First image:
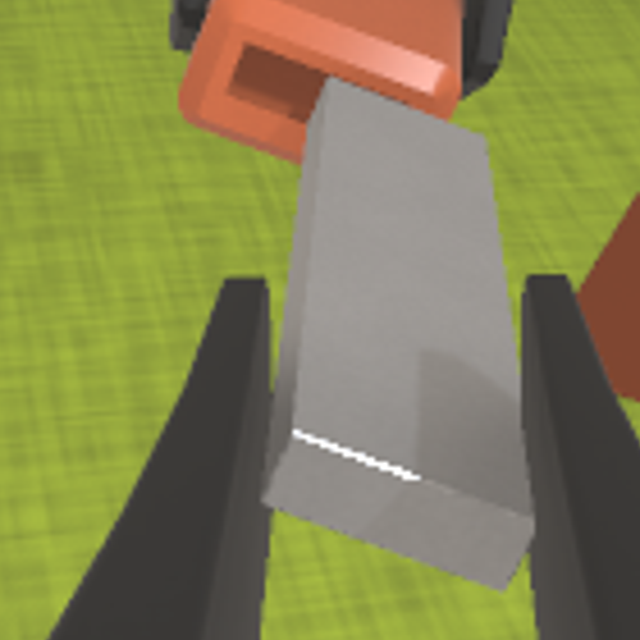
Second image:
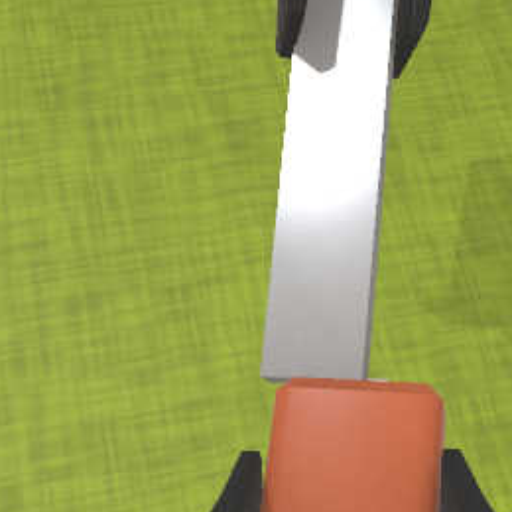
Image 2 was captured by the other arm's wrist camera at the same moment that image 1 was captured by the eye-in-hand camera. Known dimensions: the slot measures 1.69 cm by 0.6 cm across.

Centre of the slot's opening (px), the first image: (316, 98)
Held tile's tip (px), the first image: (396, 130)
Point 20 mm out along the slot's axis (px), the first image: (298, 199)
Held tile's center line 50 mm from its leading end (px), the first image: (398, 364)
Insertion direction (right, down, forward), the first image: [0.07, -0.45, 0.89]
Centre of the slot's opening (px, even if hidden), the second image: (364, 388)
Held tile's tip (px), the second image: (314, 382)
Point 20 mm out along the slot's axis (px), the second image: (376, 272)
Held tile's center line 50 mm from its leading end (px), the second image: (340, 89)
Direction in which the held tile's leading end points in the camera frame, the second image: [-0.09, 0.99, -0.14]
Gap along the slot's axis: 0.6 mm
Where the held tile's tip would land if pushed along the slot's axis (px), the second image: (313, 386)
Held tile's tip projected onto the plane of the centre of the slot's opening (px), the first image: (396, 127)

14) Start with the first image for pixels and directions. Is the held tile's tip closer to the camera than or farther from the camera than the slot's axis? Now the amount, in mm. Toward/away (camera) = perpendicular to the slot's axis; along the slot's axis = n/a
Farther, 1.9 mm

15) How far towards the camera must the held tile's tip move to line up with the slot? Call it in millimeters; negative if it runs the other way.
1.9

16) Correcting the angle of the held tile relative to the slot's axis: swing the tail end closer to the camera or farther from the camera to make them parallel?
Farther

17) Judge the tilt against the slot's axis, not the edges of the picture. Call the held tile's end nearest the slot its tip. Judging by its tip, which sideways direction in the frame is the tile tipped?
Left

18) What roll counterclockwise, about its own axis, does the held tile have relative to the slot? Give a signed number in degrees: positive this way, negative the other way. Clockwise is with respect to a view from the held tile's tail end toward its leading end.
-1

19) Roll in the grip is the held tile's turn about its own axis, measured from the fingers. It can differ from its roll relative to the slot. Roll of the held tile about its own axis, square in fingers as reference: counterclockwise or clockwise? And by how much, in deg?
Clockwise, 23°

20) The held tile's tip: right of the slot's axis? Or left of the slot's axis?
Right

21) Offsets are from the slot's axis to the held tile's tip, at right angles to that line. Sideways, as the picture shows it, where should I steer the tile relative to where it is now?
Further left

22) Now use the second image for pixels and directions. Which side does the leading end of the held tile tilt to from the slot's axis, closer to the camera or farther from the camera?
Farther

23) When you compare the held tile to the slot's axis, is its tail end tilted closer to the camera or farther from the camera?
Closer
